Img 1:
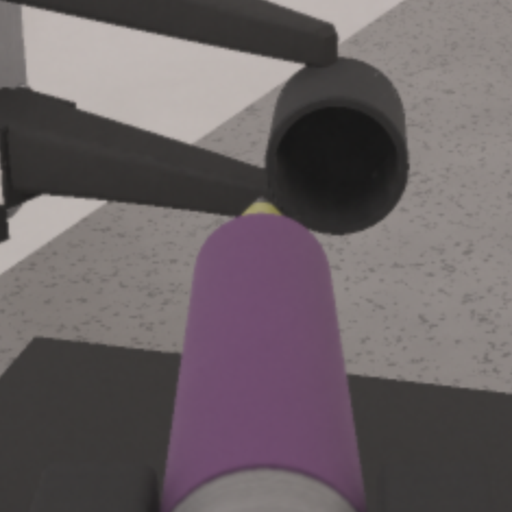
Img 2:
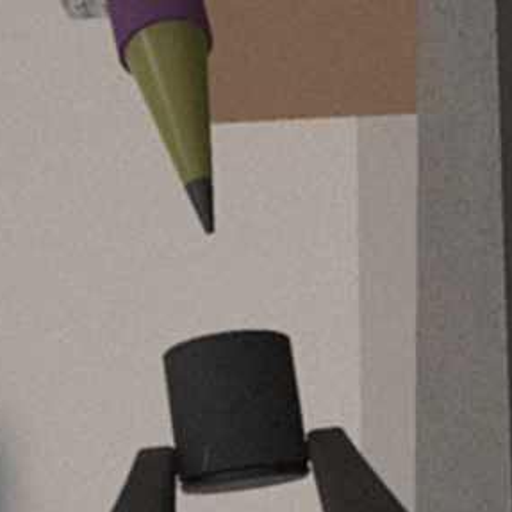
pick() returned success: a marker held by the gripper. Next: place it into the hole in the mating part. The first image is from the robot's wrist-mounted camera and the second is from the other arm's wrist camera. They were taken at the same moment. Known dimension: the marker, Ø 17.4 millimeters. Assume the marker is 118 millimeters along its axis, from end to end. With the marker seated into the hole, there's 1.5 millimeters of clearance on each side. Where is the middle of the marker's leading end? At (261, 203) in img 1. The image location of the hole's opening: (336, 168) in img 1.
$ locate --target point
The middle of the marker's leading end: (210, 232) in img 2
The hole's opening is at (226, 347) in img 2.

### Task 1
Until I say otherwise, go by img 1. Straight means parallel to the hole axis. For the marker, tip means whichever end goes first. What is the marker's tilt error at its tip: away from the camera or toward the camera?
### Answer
The tip is off by 5° away from the camera.
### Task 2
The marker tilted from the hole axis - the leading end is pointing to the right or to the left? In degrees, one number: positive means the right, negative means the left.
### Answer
-3
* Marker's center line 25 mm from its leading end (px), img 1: (262, 253)
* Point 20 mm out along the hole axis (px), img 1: (334, 211)
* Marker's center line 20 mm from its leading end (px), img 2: (185, 128)
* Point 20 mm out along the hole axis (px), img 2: (211, 242)
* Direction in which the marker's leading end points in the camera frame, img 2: [0.23, 0.96, -0.19]
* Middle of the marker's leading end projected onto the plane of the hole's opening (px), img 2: (224, 331)
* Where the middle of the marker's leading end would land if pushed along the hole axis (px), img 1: (269, 164)
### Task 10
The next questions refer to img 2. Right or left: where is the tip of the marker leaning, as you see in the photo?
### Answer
right
